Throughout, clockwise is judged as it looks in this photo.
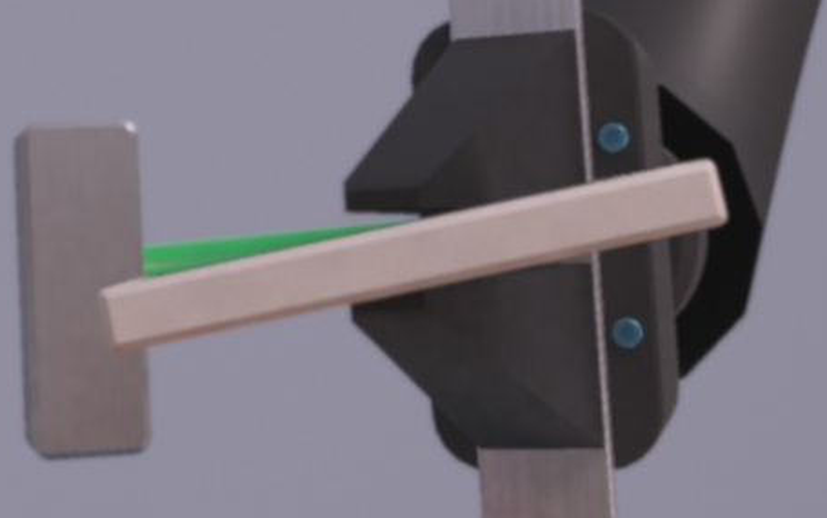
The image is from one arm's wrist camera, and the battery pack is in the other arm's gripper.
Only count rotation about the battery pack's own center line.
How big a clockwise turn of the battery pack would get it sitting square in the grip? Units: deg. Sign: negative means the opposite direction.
9
